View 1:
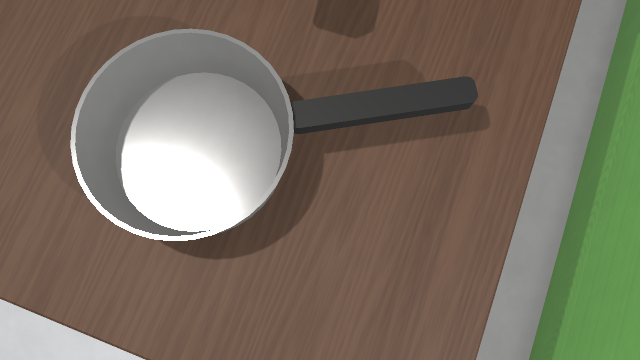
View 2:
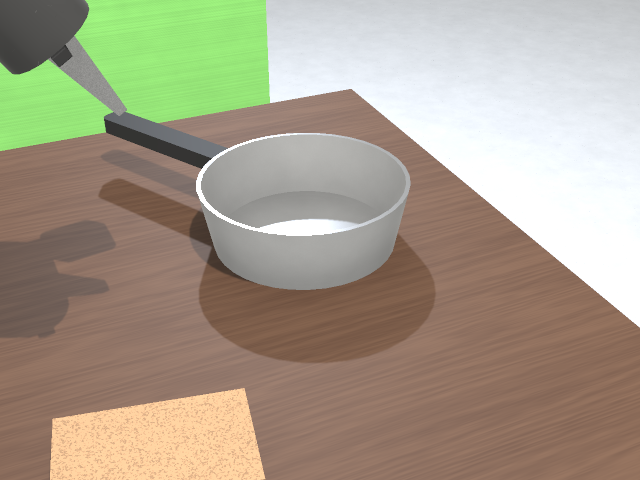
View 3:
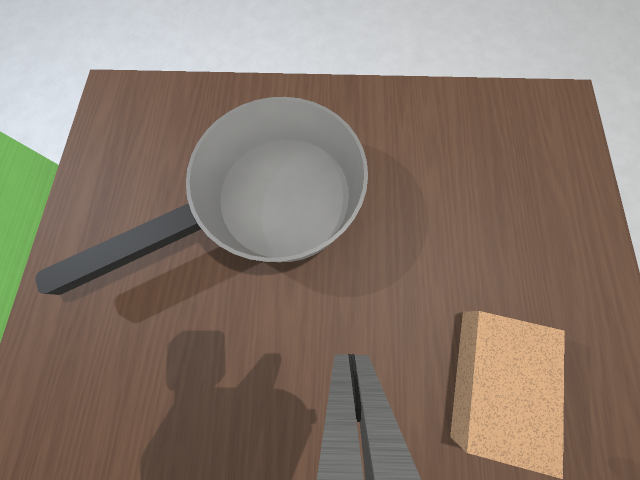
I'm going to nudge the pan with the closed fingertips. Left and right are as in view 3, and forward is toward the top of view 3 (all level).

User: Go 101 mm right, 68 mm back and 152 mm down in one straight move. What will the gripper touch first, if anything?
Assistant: The sponge
